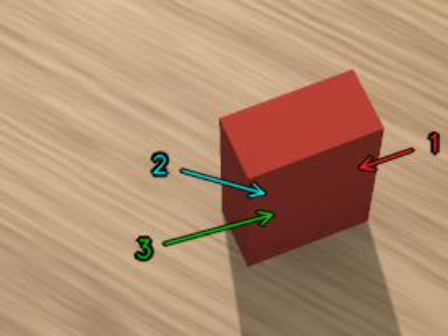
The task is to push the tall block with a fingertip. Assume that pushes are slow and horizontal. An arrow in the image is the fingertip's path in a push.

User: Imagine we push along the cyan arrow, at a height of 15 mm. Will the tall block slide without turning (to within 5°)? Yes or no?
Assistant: No
